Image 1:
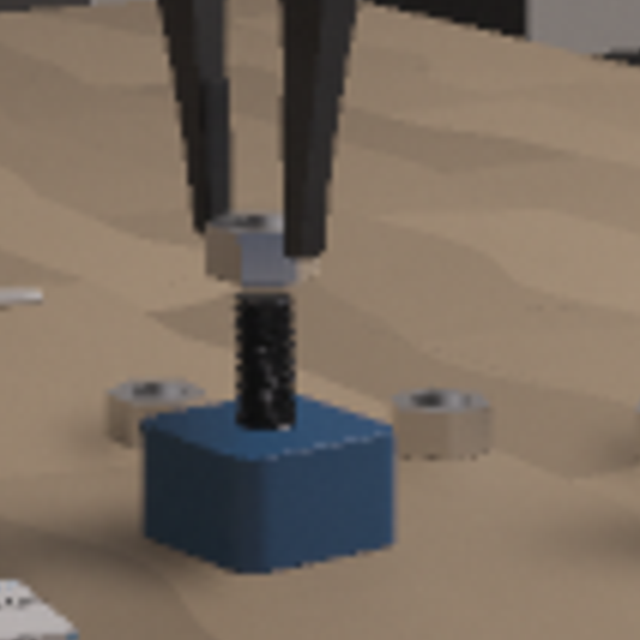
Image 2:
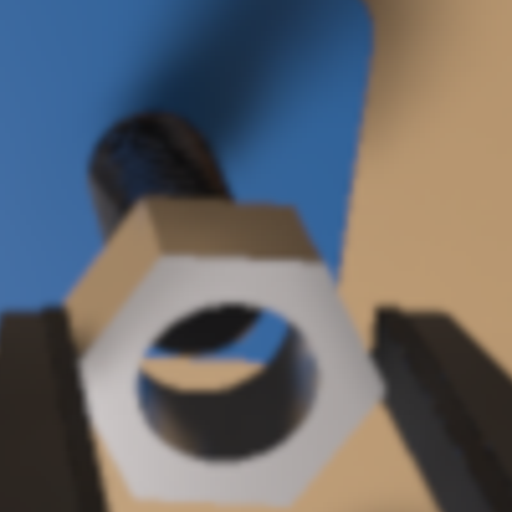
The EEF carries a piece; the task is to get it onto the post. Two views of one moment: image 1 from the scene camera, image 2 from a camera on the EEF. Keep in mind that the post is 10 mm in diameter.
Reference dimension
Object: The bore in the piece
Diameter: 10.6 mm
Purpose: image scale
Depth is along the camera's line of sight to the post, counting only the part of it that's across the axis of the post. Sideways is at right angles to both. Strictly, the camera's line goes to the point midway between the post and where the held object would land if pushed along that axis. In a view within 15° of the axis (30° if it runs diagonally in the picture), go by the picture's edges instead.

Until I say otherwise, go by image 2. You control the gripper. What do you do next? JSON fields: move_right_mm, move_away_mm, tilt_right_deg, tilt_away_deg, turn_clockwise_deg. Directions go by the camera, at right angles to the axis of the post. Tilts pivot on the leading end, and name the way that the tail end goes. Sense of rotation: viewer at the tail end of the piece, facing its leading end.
{"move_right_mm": -0.1, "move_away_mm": 0.2, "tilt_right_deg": 0, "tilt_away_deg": 0, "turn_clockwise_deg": 0}
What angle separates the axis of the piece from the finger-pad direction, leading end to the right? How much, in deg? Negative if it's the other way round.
1
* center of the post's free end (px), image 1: (264, 295)
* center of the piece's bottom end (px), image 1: (262, 275)
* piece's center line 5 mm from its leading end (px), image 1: (262, 244)
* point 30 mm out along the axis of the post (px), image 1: (261, 111)
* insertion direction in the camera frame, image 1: [0.02, 1.00, 0.05]
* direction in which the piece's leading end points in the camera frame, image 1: [0.02, 1.00, 0.06]
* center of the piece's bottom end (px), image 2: (203, 315)
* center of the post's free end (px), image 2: (195, 294)
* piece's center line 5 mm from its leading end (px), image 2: (217, 354)
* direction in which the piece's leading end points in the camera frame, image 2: [0.01, -0.32, 0.95]
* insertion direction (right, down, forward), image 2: [0.00, -0.32, 0.95]
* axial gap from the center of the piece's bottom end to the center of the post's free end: 0.33 cm
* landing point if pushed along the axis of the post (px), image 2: (195, 291)
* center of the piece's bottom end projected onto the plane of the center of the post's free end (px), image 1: (263, 295)
